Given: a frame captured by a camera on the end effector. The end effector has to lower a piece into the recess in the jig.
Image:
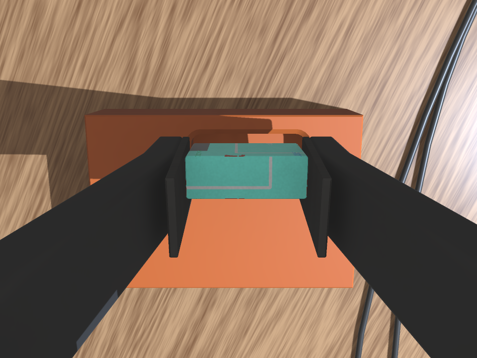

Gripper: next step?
It's lined up and straight, so push it straight in.
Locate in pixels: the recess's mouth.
[248, 160]
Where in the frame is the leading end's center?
[245, 161]
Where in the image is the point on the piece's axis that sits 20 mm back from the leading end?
[246, 174]
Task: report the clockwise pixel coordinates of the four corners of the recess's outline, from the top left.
[190, 134], [306, 134], [304, 185], [191, 185]
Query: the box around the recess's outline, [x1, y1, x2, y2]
[190, 134, 306, 185]
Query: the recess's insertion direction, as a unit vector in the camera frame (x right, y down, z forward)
[0.00, -0.22, 0.97]
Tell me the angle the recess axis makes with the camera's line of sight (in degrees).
11.3°
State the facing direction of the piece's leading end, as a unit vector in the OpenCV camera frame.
[0.00, -0.22, 0.98]
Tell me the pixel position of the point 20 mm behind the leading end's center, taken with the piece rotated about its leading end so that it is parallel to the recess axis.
[246, 174]
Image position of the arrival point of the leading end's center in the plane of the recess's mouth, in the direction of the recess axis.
[244, 156]
